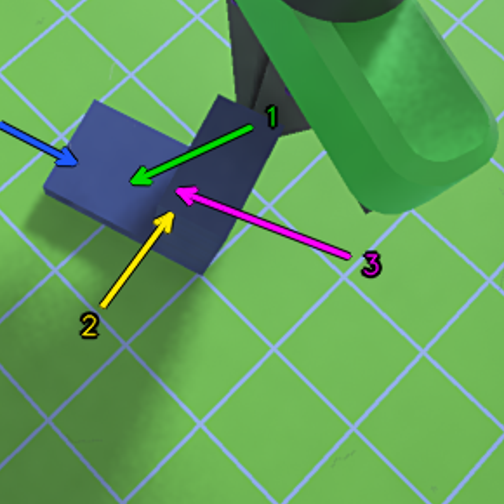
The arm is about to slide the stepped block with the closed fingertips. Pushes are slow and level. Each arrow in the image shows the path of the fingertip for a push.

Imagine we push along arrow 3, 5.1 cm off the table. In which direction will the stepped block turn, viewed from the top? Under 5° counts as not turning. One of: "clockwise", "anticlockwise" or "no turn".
clockwise
